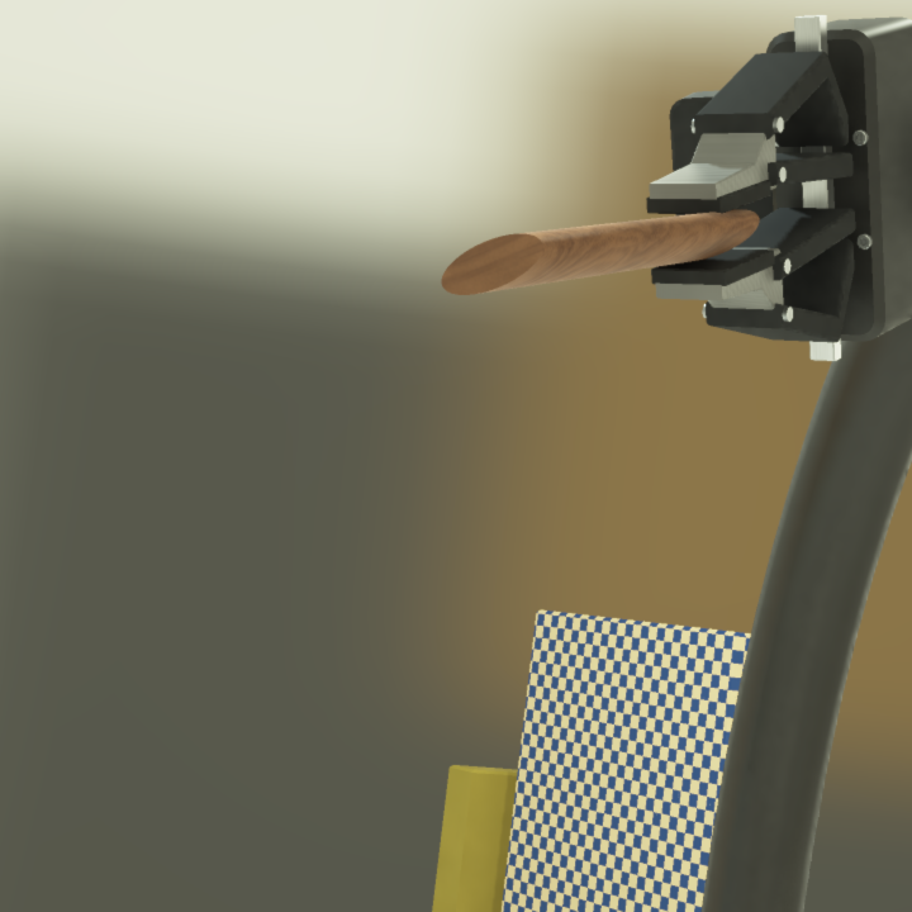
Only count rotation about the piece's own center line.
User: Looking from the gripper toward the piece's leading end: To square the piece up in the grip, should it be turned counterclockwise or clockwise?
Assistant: Counterclockwise
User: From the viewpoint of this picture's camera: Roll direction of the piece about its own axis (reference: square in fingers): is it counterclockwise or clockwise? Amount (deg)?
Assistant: 20° counterclockwise
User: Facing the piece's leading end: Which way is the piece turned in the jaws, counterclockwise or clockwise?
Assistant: Counterclockwise
